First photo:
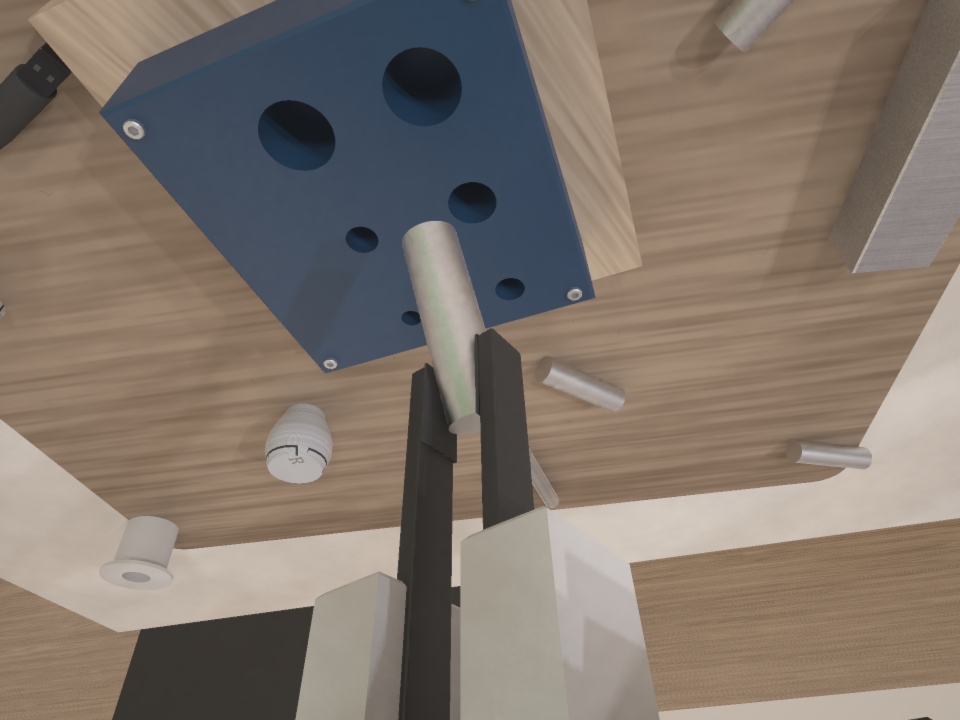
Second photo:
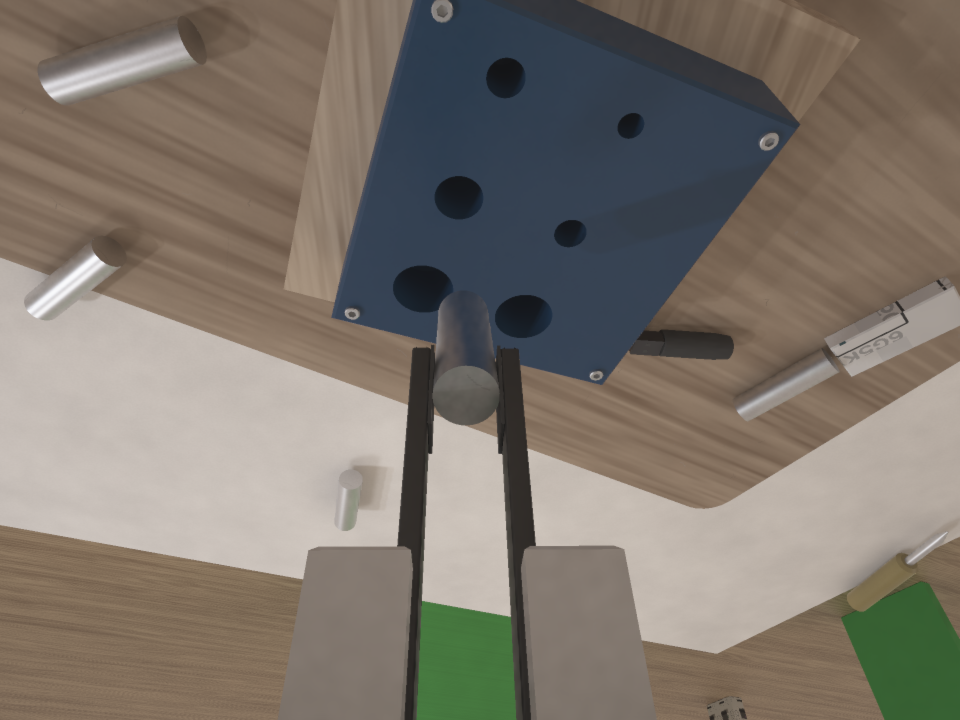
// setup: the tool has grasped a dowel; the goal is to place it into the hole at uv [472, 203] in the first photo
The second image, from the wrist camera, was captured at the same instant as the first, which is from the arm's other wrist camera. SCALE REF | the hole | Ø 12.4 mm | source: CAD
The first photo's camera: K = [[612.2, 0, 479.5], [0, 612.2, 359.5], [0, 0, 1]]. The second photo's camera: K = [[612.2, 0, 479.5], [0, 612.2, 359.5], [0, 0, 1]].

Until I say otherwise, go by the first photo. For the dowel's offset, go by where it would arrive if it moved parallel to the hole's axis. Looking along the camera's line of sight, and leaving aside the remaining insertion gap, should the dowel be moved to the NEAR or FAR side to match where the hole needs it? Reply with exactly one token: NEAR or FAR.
FAR

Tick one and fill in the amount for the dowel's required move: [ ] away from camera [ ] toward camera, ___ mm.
Away from camera, 10.2 mm

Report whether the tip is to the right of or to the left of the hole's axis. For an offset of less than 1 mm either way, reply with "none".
Left

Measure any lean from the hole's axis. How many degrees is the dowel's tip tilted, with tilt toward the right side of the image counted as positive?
-13°

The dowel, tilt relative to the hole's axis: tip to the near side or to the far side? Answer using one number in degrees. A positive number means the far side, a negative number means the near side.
-17

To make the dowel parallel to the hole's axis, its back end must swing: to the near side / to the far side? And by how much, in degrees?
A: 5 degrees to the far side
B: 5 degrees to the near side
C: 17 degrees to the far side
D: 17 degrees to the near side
D
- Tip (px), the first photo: x=429, y=239
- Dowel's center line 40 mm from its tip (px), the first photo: x=477, y=411
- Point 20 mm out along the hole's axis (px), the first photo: x=474, y=252
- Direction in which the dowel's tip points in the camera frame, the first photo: [-0.26, -0.88, 0.40]
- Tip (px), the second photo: x=463, y=314
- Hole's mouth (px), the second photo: x=458, y=198
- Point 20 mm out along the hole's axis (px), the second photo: x=458, y=244
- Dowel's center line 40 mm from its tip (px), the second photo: x=466, y=390
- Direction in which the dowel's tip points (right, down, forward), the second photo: [-0.04, -0.41, 0.91]
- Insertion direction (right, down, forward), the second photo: [-0.02, -0.71, 0.70]
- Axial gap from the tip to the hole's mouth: 28.2 mm
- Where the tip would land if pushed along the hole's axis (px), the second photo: x=463, y=245
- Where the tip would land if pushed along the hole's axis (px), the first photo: x=431, y=167
